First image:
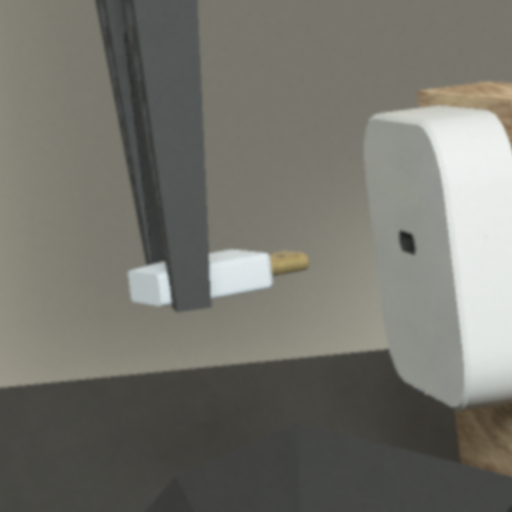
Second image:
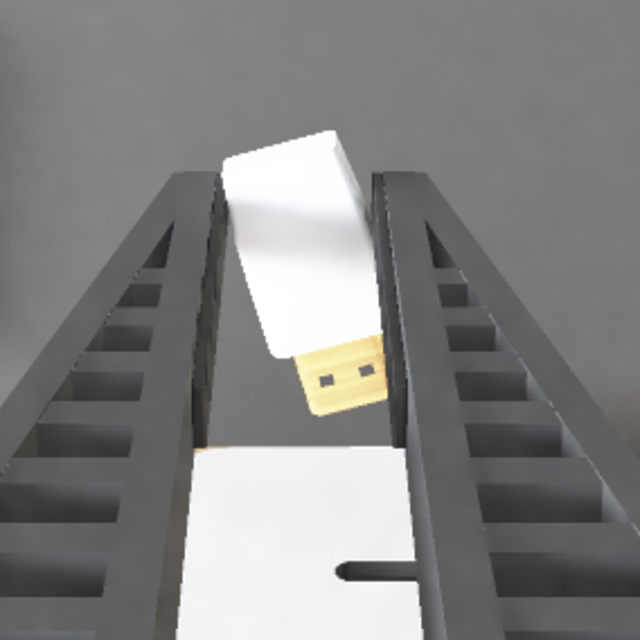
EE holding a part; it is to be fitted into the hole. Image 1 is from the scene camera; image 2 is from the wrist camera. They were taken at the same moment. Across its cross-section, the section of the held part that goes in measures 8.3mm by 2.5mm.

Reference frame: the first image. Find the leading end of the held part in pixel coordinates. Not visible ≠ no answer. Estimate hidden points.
(296, 260)
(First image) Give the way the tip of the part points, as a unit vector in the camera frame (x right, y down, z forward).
[0.89, -0.12, 0.43]
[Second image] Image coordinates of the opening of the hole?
(383, 571)
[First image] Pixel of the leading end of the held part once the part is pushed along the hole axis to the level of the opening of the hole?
(411, 243)
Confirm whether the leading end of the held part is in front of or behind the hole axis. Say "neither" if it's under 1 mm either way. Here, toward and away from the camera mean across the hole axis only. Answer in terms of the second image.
neither
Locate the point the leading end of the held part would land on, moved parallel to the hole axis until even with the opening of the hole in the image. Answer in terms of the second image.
(354, 571)
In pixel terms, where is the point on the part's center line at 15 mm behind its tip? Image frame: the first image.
(204, 277)
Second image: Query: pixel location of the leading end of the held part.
(356, 401)
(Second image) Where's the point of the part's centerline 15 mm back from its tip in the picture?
(310, 252)
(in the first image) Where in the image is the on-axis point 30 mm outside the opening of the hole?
(209, 270)
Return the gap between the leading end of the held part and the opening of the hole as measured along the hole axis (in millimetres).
17.5 mm
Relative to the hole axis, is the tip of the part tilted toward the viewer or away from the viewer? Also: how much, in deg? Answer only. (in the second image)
Away, 1°
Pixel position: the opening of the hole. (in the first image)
(407, 242)
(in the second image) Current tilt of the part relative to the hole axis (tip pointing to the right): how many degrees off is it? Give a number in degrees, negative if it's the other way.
16
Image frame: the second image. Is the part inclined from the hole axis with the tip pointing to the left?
No
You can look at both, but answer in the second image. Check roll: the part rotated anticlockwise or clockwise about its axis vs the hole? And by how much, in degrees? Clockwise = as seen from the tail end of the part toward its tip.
0°
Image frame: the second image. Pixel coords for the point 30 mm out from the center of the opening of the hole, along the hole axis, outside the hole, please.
(388, 272)
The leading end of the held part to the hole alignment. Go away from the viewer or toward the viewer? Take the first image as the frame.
Away
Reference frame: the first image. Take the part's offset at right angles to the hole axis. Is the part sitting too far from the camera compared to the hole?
No
